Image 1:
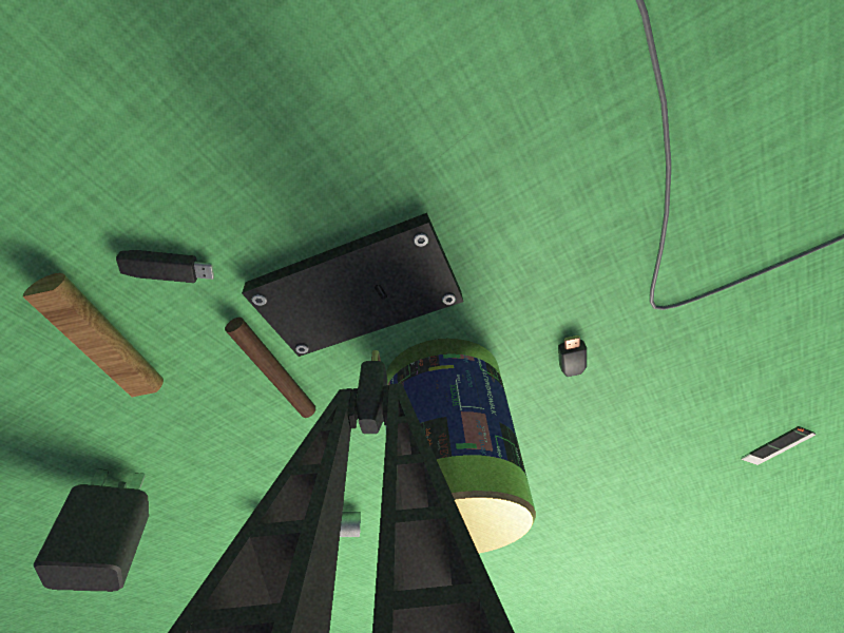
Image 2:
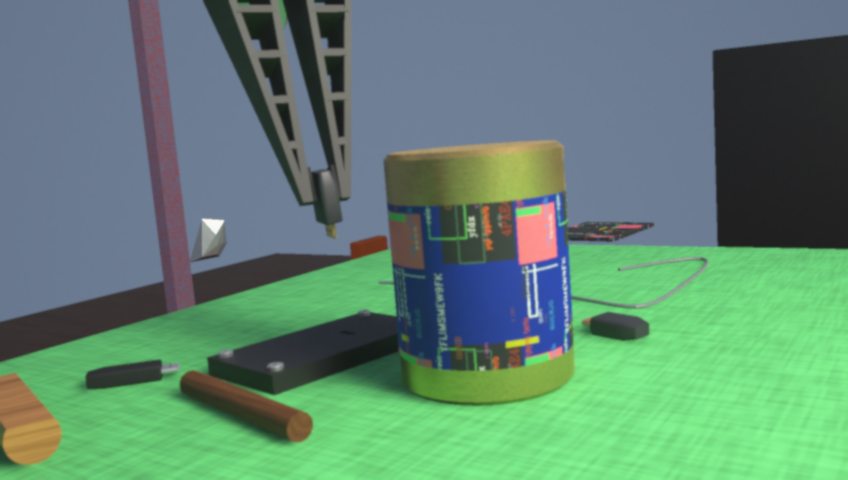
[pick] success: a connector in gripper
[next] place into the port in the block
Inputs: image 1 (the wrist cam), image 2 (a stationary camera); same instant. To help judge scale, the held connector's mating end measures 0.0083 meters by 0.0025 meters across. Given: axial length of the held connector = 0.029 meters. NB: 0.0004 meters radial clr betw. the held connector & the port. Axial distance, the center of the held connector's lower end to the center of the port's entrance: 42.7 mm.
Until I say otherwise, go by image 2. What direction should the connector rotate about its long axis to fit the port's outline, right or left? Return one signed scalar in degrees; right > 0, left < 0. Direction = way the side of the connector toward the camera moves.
18

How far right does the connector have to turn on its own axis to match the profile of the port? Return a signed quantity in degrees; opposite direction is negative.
18

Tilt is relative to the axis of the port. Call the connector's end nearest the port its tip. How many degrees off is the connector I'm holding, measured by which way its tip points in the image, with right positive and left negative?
4°

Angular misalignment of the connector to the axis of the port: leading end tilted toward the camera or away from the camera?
Away

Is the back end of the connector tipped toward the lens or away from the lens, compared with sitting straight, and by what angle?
Toward the lens, 5°

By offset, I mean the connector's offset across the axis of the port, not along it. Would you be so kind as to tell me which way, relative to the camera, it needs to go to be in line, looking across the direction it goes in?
Toward the camera

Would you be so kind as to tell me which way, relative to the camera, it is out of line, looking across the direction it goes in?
Away from the camera
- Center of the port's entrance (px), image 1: [380, 291]
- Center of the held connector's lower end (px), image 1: [376, 356]
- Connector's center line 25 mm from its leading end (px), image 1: [369, 415]
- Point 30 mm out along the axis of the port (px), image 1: [381, 340]
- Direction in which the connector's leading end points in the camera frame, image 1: [0.02, -0.73, 0.68]
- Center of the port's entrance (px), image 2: [347, 332]
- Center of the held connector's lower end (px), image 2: [332, 236]
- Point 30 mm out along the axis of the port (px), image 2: [341, 266]
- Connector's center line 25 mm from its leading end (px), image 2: [322, 181]
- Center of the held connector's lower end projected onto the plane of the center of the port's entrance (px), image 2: [341, 331]
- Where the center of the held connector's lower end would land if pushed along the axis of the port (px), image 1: [376, 284]

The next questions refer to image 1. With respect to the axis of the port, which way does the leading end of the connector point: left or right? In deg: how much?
Right, 5 deg

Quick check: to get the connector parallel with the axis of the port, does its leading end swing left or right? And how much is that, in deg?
Left, 5 deg
